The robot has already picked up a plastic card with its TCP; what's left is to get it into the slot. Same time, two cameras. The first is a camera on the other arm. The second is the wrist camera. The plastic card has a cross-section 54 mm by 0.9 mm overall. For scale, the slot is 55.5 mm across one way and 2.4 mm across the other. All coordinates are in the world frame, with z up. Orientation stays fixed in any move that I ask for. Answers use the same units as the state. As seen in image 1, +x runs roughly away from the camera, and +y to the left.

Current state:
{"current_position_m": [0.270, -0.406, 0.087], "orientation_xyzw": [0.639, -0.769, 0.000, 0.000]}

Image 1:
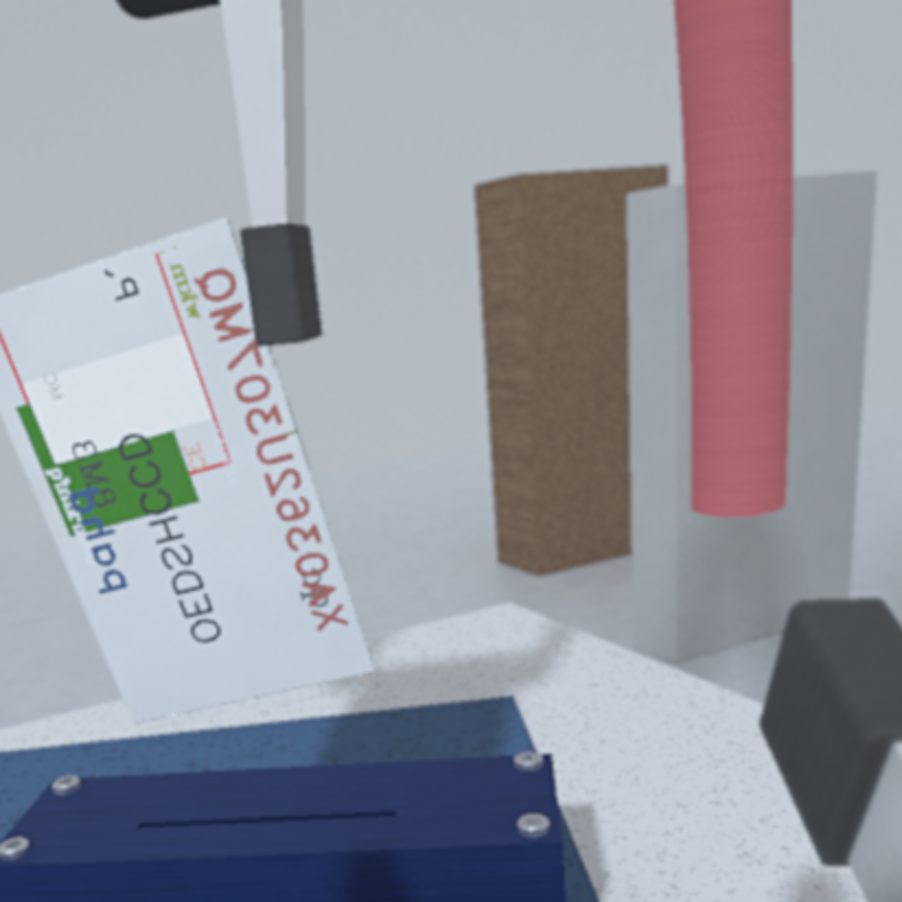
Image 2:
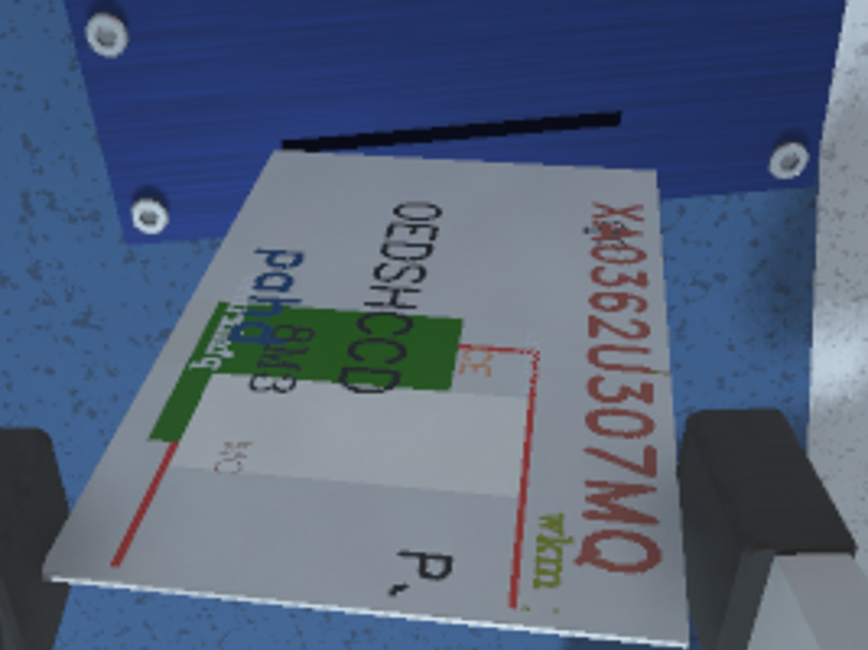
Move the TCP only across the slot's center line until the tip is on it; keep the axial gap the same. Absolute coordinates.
[0.265, -0.406, 0.087]
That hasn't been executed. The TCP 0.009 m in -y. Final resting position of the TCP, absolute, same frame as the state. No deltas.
[0.270, -0.415, 0.087]
